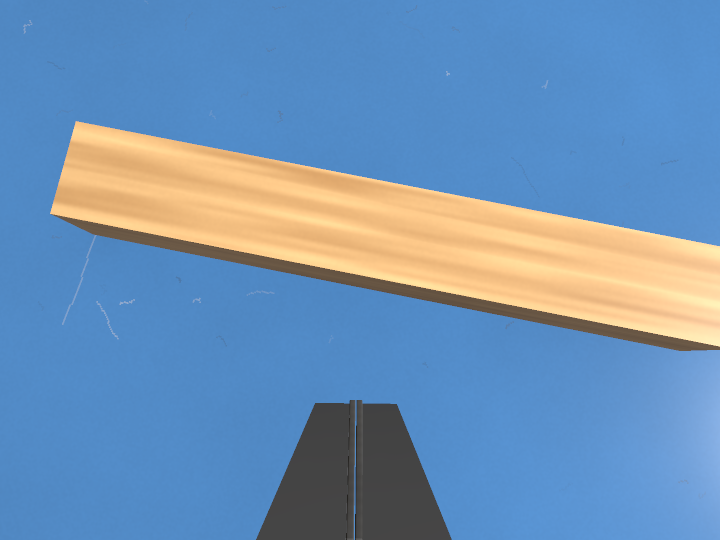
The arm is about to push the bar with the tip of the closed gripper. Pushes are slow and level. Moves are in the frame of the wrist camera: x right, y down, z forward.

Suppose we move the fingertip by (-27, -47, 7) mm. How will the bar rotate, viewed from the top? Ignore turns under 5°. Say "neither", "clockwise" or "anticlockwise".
clockwise

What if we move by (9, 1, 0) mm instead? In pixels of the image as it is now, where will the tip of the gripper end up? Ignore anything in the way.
(401, 436)
